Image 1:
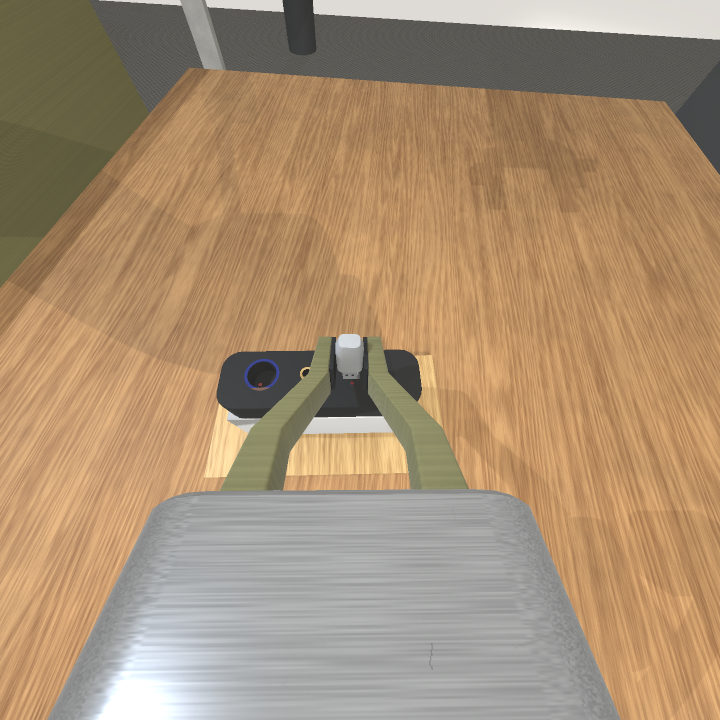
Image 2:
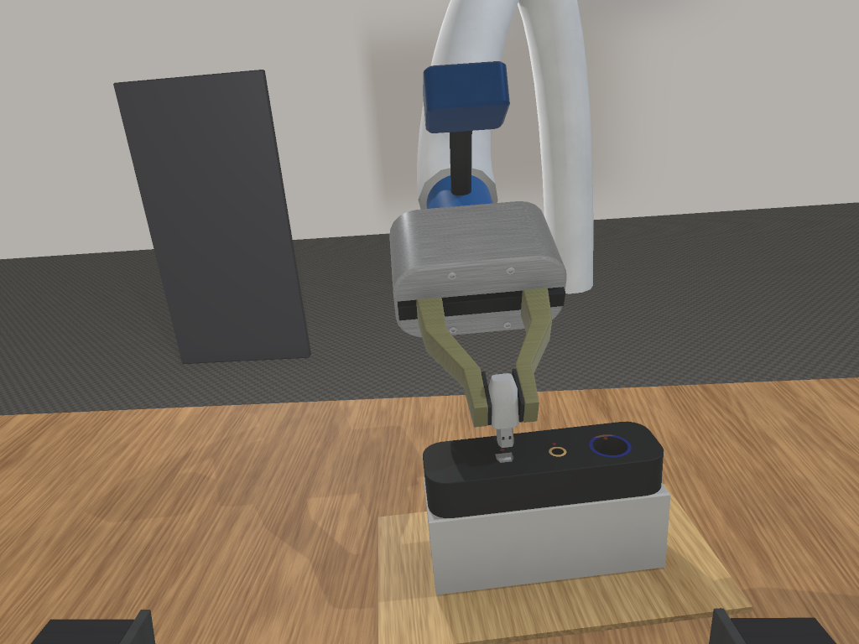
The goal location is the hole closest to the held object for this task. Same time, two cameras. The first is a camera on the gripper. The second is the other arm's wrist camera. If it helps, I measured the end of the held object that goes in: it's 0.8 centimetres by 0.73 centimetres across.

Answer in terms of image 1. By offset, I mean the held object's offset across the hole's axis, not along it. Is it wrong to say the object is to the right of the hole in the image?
Yes
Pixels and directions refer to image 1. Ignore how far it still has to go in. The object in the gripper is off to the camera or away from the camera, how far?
To the camera, 3 mm.
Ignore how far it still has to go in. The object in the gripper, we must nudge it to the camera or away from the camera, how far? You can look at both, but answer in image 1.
Away from the camera, 3 mm.
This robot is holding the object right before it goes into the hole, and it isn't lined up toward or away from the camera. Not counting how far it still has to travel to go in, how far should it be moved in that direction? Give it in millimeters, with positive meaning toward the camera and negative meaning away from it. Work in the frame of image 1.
-3 mm
